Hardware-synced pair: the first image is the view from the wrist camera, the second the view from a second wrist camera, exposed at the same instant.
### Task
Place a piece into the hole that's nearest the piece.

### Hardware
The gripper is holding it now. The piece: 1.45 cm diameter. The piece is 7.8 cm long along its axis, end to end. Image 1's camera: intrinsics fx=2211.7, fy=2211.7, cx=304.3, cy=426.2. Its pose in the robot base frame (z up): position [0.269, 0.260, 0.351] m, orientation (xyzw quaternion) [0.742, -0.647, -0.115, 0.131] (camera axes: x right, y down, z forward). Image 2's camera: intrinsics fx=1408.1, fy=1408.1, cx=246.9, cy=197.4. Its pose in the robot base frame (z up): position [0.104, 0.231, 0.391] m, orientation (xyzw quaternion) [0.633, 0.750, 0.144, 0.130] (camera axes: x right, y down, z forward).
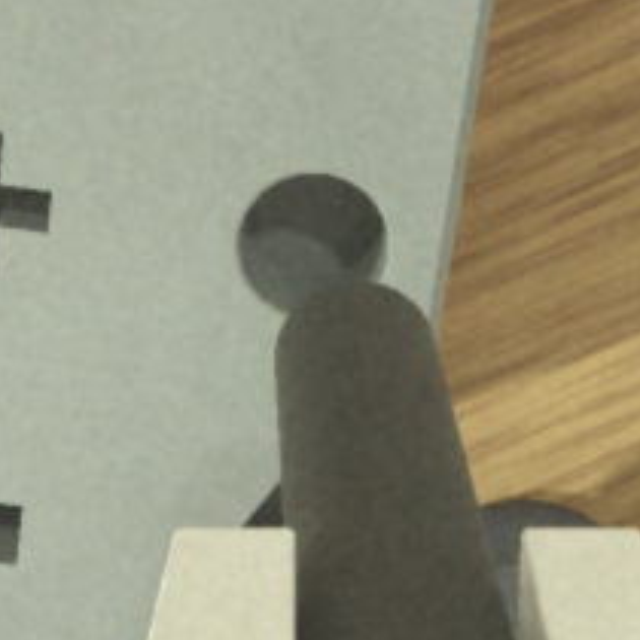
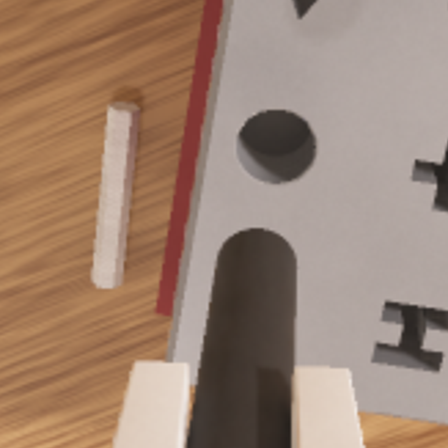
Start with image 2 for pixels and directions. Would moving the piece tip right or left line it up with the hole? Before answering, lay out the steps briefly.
Tip at [257, 262], hole at [275, 147]
Gap along the axis ≈ 48.7 mm
Pushed straight in, it lands at [258, 164]
Its miss has a component of 17.0 px left
Scale that way ≈ 4.76 px/mm
Offset = 17.0 / 4.76 = 3.6 mm
Answer: Right
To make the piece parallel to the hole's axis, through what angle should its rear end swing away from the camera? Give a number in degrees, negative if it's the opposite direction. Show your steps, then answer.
If it were straight, the piece would be seen about 25° from end-on
It's seen about 24° from end-on
Its rear end leans 25 - 24 = 1° closer to the camera, so its tip points farther from the camera
Answer: +1
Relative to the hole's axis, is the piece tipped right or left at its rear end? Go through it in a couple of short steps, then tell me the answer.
Tip at [257, 262]
50 mm back along its center line: [244, 398]
If it were straight, that would be at [254, 407]
The difference has a component of 10.7 px left
At about 6.87 px/mm, that's 10.7 / 6.87 = 1.6 mm
Its rear end leans asin(1.6 / 50) = 2° that way, so its tip points right
Answer: Left
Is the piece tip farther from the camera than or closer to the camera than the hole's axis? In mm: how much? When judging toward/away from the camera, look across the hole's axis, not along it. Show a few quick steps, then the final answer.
Image 2: tip at [257, 262], hole at [275, 147]
Image 1: tip at [354, 351], hole at [314, 247]
Let g be the gap along the axis, d the offset away from image 2's camera, and s the offset to the right in image 2
s ≈ -3.6 mm
In image 2 it looks 20.4 mm out along the axis: 0.35 g + 0.94 d + 0.02 s = 20.4
In image 1 it looks 9.3 mm out along the axis: 0.27 g - 0.96 d + 0.02 s = 9.3
Solving: g = 48.3 mm, d = 3.8 mm
Answer: 3.8 mm farther
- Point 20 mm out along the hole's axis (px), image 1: [314, 299]
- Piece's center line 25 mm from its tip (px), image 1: [371, 458]
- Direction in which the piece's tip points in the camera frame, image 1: [-0.03, -0.37, 0.93]
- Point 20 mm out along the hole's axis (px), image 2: [276, 183]
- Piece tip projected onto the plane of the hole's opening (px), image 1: [345, 213]
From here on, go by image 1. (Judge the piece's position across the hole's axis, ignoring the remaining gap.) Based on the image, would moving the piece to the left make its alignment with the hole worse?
No
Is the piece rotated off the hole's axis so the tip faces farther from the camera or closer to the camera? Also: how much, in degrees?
2° closer
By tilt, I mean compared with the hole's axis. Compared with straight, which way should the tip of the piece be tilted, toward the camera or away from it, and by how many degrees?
Away from the camera, 2°
